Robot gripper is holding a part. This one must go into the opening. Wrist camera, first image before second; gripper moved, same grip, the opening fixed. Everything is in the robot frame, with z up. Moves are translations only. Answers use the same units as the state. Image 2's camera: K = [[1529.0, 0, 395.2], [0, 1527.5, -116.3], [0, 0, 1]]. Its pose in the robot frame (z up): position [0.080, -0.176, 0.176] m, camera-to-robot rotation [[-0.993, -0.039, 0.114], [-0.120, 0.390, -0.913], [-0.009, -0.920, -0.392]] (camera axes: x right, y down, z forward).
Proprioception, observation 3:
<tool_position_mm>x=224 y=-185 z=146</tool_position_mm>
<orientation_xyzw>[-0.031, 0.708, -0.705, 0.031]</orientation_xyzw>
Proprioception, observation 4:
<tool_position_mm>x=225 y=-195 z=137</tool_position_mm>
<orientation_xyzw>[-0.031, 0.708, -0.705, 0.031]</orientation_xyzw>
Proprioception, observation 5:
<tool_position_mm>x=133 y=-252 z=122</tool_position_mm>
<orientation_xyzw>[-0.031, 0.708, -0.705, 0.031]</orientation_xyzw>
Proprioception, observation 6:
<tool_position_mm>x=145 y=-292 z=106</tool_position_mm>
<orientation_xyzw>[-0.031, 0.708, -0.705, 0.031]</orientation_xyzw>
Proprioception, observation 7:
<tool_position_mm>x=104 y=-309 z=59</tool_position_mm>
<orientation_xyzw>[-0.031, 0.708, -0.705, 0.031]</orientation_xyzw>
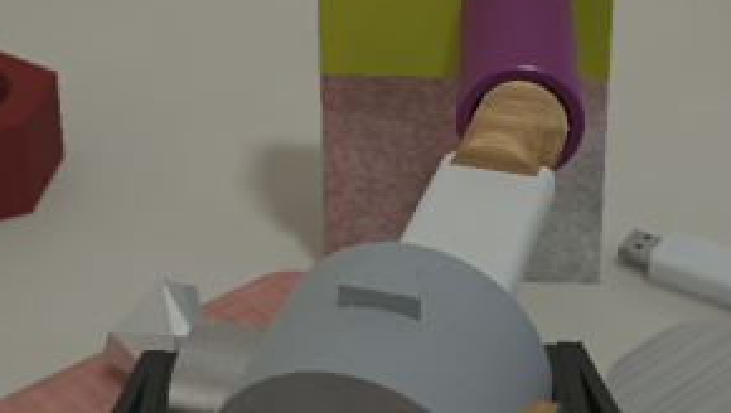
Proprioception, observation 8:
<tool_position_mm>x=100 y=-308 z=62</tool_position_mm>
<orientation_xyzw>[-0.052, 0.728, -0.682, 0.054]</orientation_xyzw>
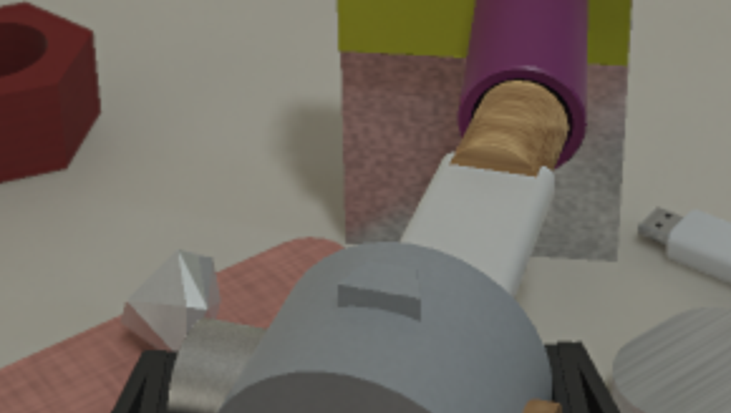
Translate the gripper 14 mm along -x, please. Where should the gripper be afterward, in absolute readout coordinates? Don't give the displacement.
x=86 y=-308 z=62
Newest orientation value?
[-0.052, 0.728, -0.682, 0.054]
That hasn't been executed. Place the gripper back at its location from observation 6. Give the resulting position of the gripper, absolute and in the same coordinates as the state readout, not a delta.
x=145 y=-292 z=106
